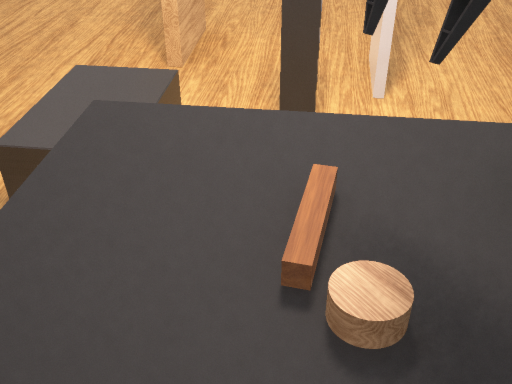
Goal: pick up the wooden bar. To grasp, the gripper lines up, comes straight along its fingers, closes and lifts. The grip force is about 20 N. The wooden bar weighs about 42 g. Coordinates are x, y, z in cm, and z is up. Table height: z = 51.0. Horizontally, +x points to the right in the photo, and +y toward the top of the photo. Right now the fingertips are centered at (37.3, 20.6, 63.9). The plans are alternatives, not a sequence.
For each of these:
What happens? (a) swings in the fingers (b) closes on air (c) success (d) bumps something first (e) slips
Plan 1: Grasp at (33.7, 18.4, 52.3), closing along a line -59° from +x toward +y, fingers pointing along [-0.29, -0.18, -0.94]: e
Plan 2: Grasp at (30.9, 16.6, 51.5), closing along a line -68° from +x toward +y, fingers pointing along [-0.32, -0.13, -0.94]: c
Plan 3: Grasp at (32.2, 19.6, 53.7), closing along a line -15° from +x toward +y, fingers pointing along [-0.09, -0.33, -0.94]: b
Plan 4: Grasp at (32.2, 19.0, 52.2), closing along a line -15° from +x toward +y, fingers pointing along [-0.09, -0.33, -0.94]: c
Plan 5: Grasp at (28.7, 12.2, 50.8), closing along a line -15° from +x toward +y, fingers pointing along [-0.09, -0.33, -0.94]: d
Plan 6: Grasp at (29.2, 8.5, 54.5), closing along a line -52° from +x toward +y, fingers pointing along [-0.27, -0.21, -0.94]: b
